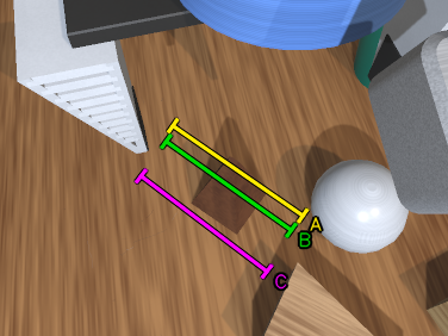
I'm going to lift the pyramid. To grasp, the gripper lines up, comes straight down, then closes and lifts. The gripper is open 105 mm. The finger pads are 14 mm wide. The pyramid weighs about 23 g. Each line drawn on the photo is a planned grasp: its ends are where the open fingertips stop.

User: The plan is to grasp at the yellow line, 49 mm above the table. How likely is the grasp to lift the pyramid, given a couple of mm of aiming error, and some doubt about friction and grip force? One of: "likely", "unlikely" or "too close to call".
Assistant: likely
